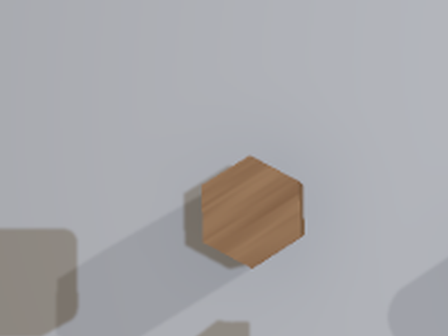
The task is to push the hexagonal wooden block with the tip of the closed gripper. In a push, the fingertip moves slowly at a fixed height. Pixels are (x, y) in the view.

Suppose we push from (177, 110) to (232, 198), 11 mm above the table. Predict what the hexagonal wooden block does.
It slides, and turns counterclockwise by about 30° (seen from above).
